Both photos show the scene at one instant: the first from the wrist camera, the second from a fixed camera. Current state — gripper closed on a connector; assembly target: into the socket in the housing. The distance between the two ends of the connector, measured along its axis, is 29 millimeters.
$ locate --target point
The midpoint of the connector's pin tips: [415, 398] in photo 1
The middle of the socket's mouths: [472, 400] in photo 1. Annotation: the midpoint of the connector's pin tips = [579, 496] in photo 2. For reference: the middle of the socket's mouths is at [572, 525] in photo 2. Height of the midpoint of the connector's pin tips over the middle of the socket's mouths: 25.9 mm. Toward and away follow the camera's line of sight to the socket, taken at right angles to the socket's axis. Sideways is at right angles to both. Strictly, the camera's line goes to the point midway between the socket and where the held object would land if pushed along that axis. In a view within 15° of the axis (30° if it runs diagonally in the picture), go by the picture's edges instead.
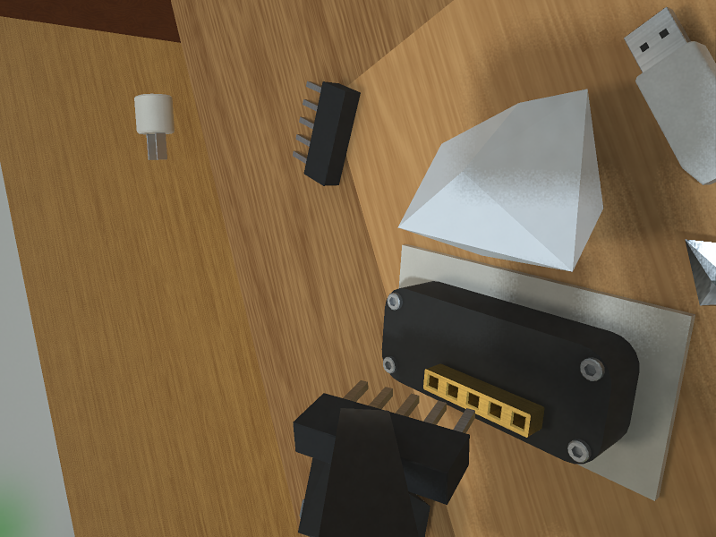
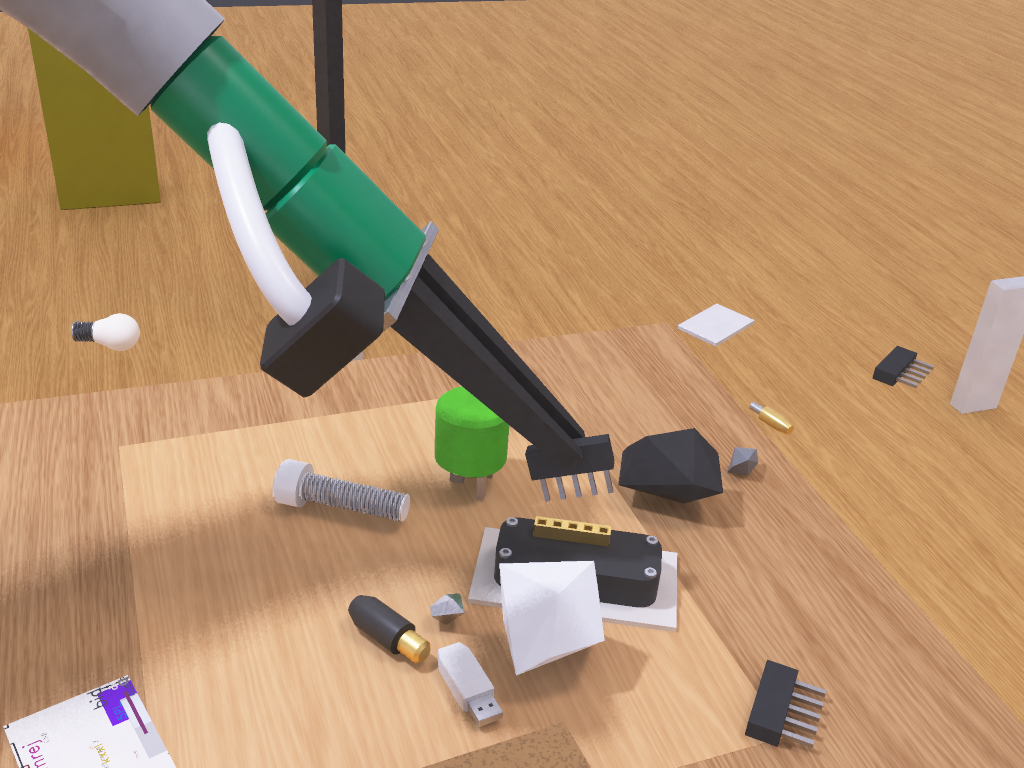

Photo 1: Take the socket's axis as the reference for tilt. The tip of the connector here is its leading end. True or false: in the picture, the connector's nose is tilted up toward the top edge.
True

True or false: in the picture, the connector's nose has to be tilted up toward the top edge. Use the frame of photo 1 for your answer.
False

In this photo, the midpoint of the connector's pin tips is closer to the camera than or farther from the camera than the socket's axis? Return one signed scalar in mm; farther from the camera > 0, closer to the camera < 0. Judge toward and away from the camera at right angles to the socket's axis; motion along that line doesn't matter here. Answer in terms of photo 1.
-3.9

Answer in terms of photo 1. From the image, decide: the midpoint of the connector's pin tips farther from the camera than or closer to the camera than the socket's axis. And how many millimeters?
closer, 3.9 mm

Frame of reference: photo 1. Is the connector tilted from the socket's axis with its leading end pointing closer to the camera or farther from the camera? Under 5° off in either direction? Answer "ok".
farther
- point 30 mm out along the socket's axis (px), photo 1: [407, 431]
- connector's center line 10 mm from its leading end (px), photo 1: [399, 417]
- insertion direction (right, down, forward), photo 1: [0.73, -0.12, 0.67]
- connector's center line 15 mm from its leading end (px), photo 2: [572, 469]
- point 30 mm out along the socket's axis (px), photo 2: [578, 479]
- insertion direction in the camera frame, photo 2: [-0.06, 0.84, 0.54]
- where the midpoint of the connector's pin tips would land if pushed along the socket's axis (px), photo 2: [574, 536]
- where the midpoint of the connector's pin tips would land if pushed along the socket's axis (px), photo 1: [471, 375]

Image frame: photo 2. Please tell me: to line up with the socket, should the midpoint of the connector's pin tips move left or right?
left

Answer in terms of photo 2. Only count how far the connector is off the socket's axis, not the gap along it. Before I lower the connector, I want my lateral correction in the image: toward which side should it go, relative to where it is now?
The left.
